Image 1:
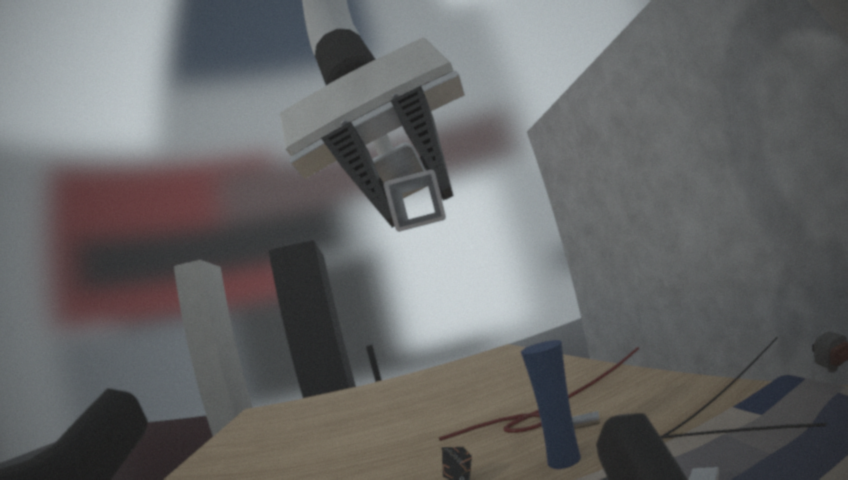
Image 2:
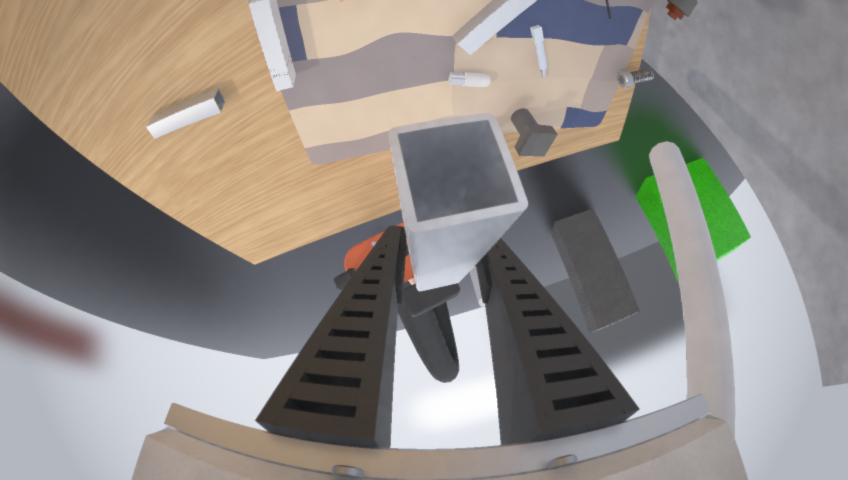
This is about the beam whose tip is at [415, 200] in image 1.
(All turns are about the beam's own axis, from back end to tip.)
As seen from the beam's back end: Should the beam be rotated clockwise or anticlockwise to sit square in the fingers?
Clockwise
